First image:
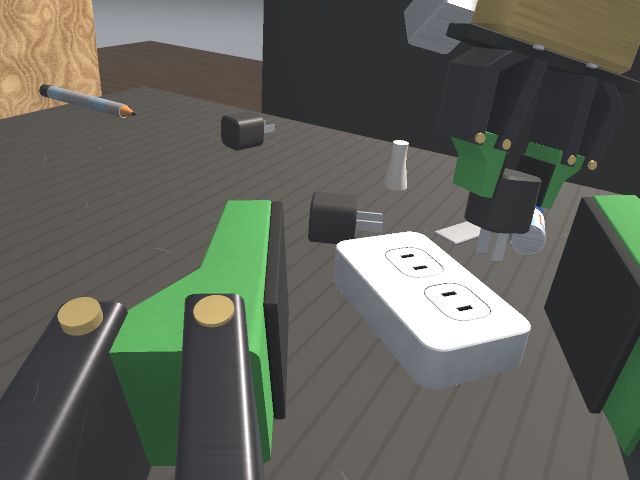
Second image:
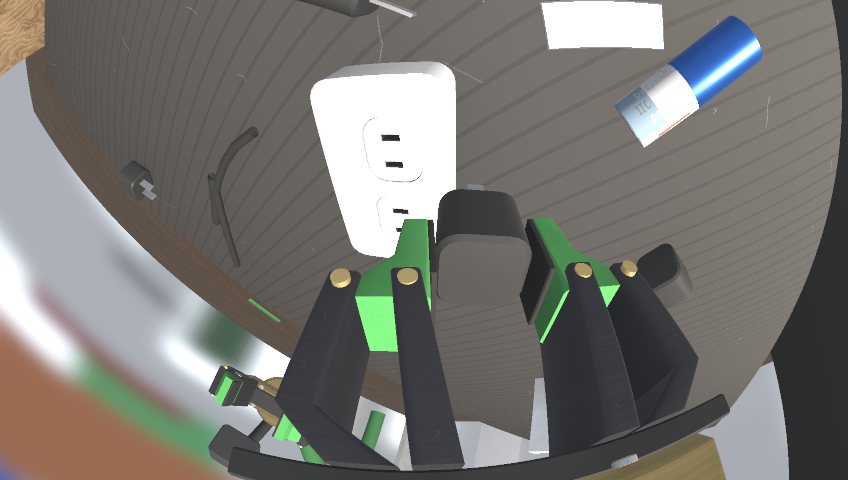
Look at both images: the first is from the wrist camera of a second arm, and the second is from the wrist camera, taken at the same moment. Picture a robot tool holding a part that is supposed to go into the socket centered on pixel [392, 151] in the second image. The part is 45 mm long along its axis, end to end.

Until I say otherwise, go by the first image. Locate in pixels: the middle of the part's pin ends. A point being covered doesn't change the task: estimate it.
[488, 257]

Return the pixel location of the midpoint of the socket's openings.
[413, 261]

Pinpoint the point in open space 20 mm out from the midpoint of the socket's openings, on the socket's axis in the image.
[419, 227]

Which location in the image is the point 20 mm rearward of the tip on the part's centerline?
[497, 219]

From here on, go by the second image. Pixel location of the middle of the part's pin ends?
[473, 199]

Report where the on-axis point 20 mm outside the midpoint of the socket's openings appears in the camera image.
[375, 178]

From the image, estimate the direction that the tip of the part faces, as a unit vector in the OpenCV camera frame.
[0.08, -0.60, 0.79]

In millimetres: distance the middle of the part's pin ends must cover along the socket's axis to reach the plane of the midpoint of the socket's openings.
6.2 mm

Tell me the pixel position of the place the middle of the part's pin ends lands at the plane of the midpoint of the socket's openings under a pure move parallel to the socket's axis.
[475, 190]

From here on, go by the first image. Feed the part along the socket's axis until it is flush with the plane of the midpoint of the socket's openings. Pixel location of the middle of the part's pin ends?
[486, 267]

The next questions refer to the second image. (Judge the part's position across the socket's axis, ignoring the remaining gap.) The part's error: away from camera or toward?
Away from the camera.

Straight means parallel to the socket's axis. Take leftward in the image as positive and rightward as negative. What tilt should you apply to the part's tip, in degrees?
-5°

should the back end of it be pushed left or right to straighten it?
left

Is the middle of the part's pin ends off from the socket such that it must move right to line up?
no

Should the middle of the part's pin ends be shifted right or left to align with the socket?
left

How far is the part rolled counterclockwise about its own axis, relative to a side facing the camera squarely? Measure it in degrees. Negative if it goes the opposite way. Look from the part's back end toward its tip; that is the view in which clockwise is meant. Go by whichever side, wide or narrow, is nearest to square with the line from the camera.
-11

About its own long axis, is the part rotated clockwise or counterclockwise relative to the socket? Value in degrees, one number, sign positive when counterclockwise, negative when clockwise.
-2

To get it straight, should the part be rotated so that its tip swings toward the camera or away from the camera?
Toward the camera

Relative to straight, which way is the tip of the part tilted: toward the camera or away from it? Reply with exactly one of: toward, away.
away

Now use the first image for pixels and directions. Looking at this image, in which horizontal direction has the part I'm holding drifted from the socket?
To the right.

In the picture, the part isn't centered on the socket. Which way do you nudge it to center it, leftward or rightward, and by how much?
Leftward, 36.8 mm
